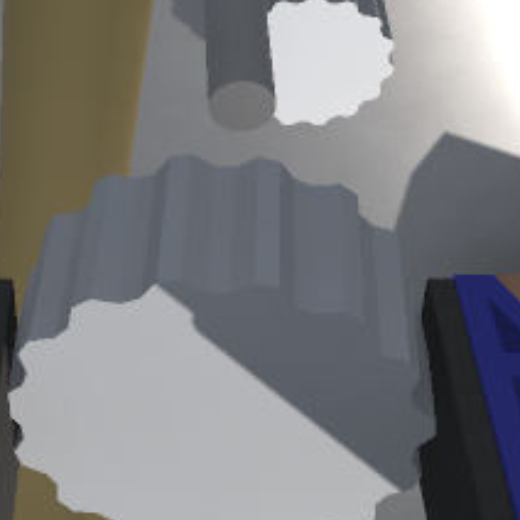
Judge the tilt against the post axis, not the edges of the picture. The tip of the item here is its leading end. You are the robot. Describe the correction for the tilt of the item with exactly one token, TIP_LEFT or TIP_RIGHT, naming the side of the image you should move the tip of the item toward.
TIP_LEFT
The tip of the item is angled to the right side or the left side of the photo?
It is angled to the right side.
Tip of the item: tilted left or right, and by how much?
Right by 4°
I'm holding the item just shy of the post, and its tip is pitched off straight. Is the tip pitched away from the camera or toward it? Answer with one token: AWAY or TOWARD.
AWAY
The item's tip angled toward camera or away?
away
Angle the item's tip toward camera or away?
toward
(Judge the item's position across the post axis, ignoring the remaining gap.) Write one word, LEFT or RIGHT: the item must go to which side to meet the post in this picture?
RIGHT
